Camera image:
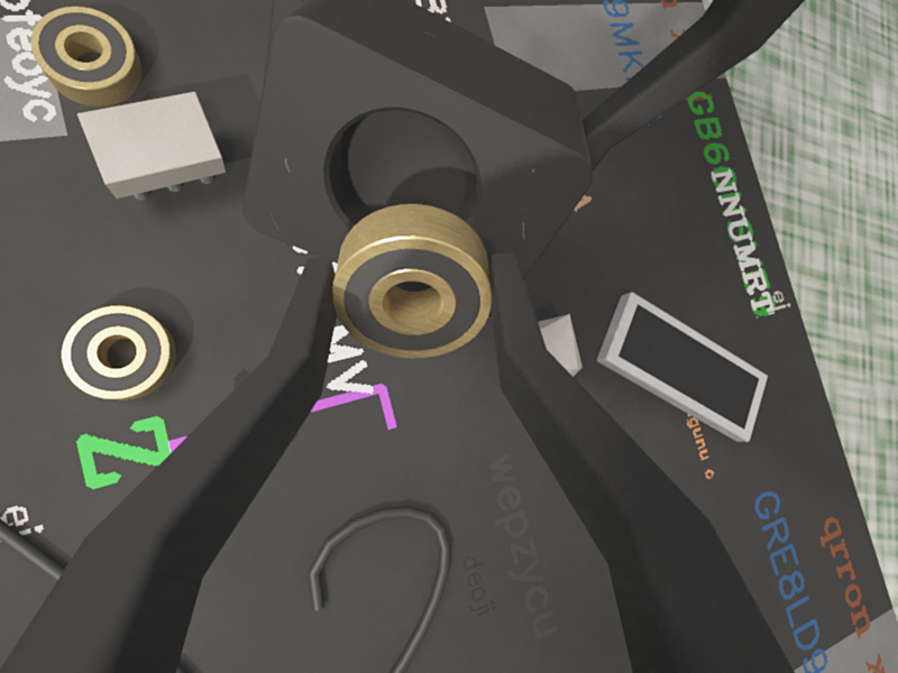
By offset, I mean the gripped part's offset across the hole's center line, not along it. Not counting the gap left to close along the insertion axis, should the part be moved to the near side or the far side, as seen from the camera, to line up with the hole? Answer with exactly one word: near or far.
near
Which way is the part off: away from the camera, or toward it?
away
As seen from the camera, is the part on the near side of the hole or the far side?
far
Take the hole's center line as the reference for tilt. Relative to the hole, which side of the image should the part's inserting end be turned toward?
Right
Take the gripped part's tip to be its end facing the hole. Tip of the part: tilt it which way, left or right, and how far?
6.8° to the right
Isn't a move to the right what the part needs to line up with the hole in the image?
No
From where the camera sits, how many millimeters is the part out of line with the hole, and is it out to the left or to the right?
7 mm, to the right
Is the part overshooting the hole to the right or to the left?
right
